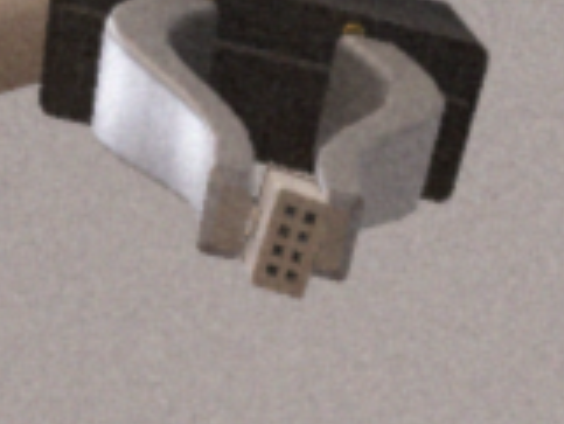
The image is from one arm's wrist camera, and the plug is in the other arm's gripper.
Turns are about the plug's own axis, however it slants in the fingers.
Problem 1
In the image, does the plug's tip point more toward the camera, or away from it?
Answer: Toward

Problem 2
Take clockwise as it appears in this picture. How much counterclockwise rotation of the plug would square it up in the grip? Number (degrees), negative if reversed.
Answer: 7
